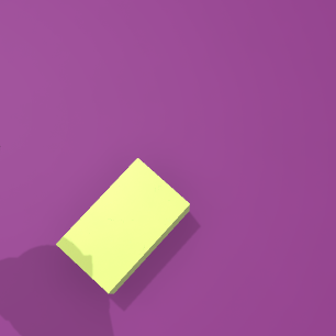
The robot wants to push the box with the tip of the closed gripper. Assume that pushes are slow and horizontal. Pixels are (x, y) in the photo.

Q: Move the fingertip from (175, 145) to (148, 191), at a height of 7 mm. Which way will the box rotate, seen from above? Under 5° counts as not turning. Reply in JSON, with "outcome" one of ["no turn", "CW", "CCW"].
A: {"outcome": "no turn"}
